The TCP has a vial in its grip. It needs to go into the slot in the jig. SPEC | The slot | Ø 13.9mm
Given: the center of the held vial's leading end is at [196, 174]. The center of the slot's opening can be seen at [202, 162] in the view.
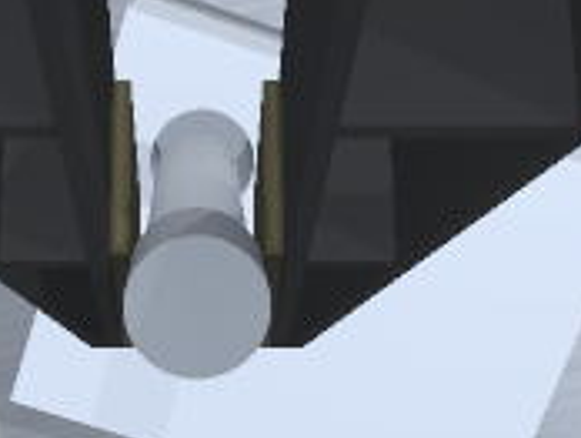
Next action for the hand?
It's lined up and straight, so slide it straight in.
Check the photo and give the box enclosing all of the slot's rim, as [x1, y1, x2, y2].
[150, 109, 254, 213]
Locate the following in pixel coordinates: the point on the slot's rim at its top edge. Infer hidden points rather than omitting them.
[202, 109]
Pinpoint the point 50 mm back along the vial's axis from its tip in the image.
[196, 262]
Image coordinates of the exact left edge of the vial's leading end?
[160, 174]
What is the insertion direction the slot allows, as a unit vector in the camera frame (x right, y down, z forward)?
[0.00, -0.34, 0.94]
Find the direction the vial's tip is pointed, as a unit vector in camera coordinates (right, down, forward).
[0.00, -0.34, 0.94]
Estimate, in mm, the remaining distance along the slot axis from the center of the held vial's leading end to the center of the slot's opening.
Can't tell exactly when looking along the axis: probably 0 to 15 mm. A side view would help.
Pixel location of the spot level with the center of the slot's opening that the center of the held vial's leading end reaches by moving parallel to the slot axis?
[196, 162]
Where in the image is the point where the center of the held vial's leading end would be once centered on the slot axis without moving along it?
[202, 173]
